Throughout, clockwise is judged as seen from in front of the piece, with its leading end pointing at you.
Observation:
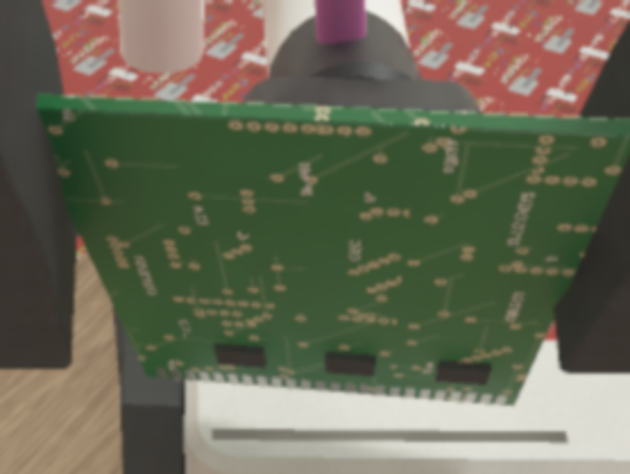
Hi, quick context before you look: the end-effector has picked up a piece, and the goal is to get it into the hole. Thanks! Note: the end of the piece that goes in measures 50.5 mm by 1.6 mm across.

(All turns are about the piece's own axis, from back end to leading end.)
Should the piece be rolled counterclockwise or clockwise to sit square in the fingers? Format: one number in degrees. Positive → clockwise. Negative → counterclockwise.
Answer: 7

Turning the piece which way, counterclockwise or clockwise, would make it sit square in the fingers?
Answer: clockwise

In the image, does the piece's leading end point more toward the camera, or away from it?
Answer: away
